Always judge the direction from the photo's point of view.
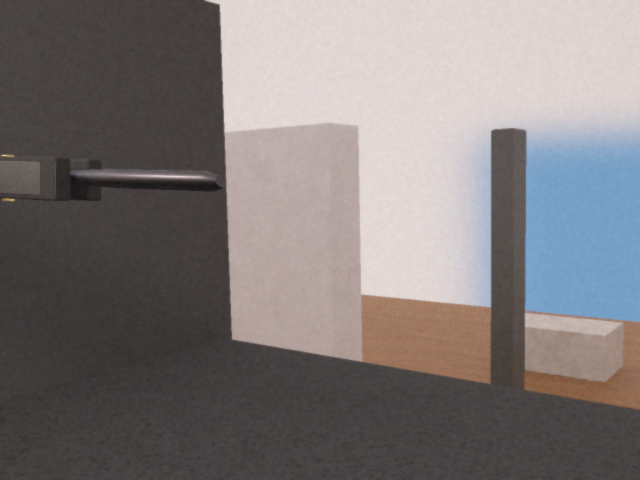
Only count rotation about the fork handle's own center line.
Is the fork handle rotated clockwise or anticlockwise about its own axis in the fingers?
Clockwise
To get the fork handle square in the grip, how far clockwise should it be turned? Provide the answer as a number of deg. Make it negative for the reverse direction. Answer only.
-15
